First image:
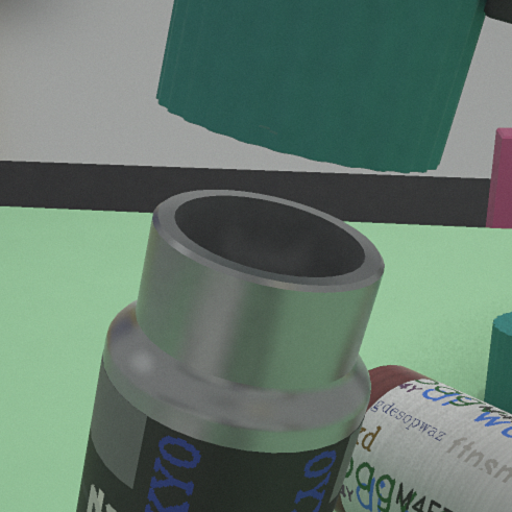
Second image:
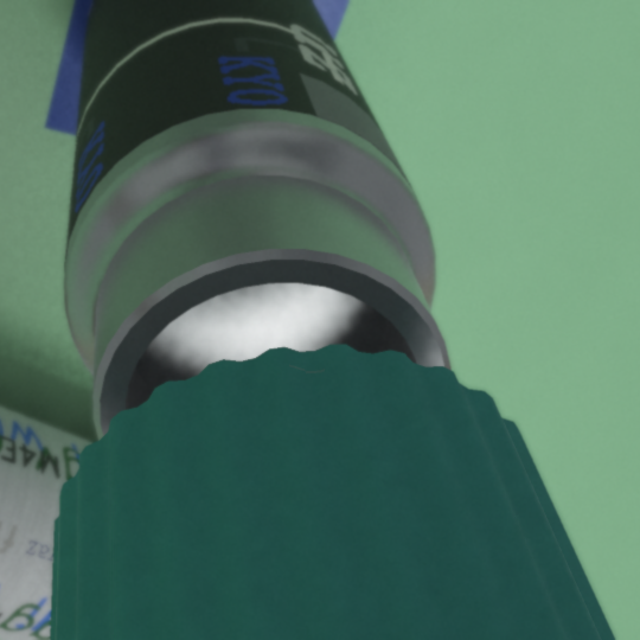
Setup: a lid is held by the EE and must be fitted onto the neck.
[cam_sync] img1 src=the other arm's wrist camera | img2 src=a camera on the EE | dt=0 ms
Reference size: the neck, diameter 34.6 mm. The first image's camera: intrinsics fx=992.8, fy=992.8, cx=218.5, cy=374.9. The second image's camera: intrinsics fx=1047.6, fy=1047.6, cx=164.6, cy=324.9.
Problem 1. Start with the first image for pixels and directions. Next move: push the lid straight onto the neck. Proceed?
Not yet. Swing the lid's rear end 5° towards the camera, pivoting on its leading end. Then slide it straight on.
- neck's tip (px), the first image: (270, 233)
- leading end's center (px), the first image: (297, 128)
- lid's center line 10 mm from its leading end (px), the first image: (316, 54)
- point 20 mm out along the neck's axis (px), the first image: (303, 98)
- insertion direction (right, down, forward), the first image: [-0.20, 0.85, 0.49]
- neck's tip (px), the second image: (273, 410)
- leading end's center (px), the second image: (293, 529)
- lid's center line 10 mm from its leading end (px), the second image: (313, 630)
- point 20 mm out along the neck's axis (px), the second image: (303, 564)
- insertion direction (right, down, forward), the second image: [-0.04, -0.55, 0.84]
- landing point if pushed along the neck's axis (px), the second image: (271, 412)
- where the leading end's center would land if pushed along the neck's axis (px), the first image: (272, 233)
